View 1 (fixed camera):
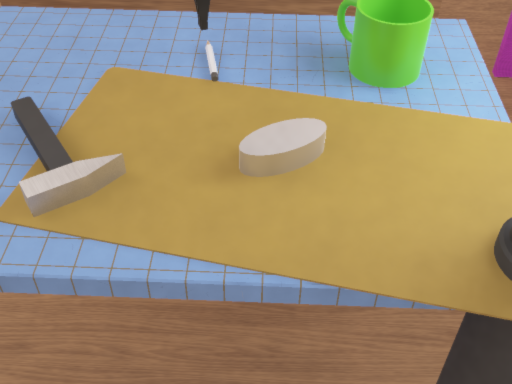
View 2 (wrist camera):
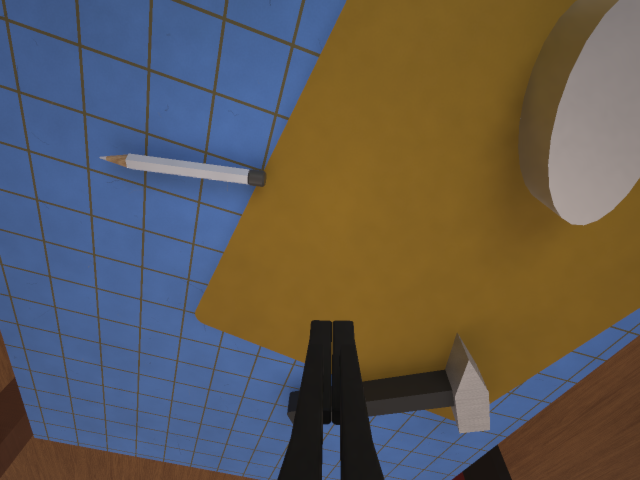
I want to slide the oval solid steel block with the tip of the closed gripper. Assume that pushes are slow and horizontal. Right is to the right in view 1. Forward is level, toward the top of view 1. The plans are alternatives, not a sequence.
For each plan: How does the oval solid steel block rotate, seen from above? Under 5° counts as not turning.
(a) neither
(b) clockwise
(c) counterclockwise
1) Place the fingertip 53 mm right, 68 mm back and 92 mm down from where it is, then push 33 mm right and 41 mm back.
c
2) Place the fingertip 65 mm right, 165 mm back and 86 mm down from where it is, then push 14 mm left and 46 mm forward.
b
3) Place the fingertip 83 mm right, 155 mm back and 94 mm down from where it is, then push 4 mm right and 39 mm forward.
a
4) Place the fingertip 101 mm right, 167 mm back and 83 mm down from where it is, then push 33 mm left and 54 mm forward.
b
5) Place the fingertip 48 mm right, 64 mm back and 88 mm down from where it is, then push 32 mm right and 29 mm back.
a
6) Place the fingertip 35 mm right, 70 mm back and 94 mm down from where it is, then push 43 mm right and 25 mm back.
a
